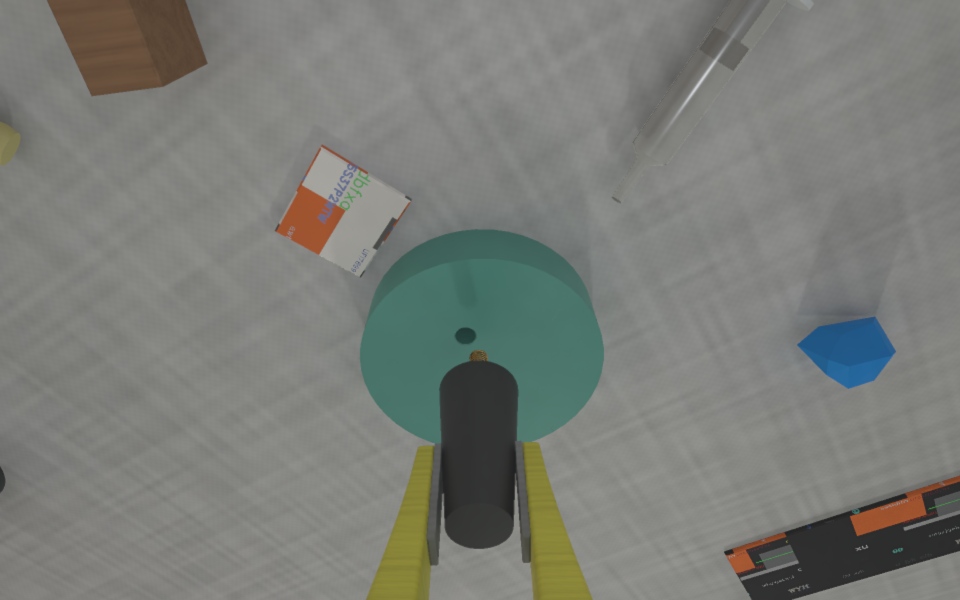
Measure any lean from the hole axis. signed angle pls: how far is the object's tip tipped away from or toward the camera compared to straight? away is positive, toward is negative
+2°

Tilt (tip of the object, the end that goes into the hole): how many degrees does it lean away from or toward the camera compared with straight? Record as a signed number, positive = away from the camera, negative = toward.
2°

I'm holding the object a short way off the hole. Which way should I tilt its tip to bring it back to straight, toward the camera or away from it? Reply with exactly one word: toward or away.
toward

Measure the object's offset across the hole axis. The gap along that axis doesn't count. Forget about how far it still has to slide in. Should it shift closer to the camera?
Yes

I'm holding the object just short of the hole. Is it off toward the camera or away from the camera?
It's off away from the camera.

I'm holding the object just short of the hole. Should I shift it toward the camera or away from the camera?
I should shift it toward the camera.

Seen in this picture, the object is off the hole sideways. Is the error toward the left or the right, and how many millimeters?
Toward the right, 4.2 mm

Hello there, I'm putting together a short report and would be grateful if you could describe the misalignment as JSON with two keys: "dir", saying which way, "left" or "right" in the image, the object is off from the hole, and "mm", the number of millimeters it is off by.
{"dir": "right", "mm": 4.2}

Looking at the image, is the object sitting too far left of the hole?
No
